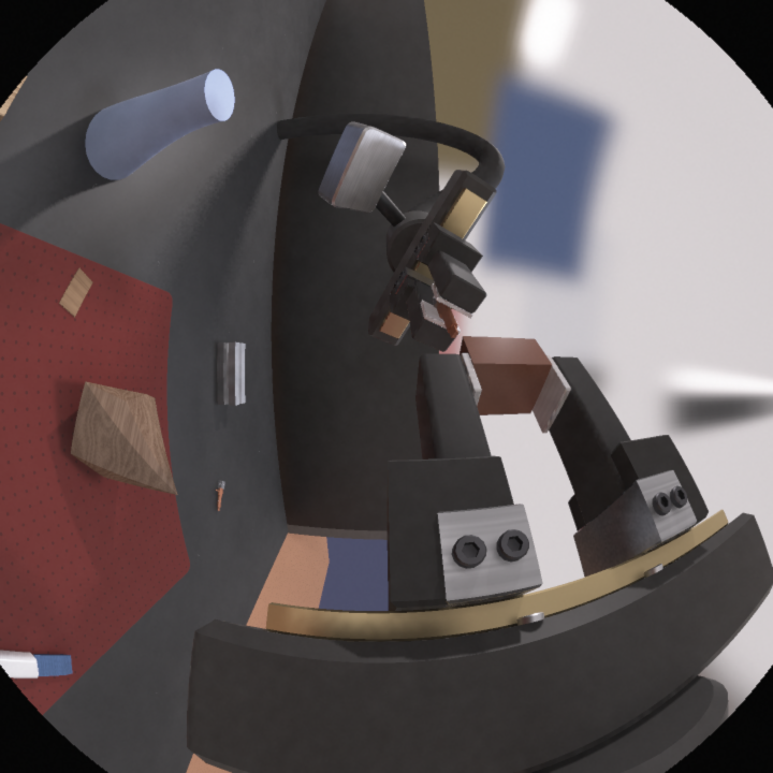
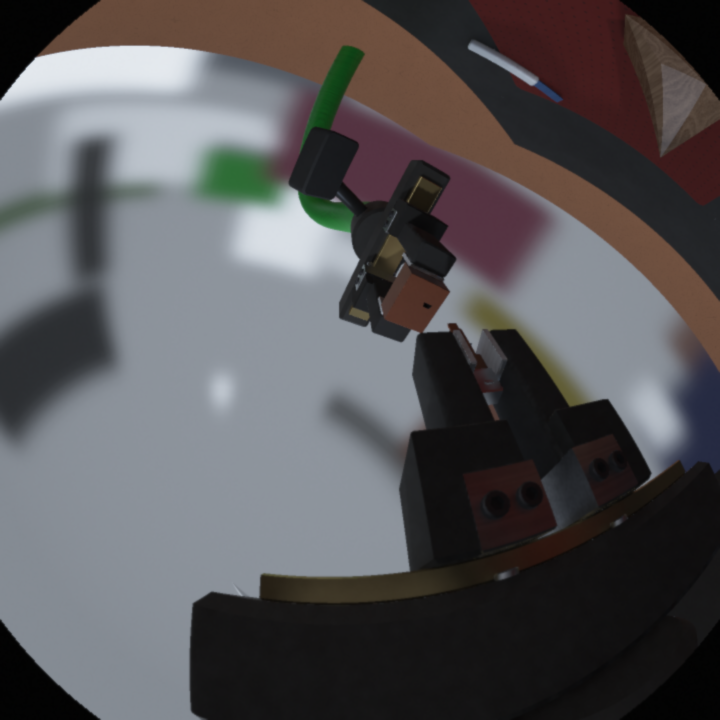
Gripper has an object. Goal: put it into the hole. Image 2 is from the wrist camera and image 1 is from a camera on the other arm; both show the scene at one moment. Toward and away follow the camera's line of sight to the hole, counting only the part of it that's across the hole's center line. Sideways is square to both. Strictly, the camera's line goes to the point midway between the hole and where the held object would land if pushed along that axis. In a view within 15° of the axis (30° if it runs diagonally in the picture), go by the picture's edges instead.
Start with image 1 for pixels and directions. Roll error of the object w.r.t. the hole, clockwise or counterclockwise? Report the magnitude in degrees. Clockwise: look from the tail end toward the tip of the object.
Unclear from this view: somewhere between 4° counterclockwise and 36° counterclockwise. A closer look or another angle would help.

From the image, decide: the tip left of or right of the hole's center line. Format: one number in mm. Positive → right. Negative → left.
-6.4
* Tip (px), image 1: (455, 335)
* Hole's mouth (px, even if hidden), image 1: (486, 372)
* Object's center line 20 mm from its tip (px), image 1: (447, 314)
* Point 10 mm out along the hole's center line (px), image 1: (479, 357)
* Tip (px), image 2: (451, 324)
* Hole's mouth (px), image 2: (426, 305)
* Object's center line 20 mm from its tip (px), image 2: (467, 353)
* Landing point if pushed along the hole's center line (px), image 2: (434, 295)
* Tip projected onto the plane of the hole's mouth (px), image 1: (468, 373)
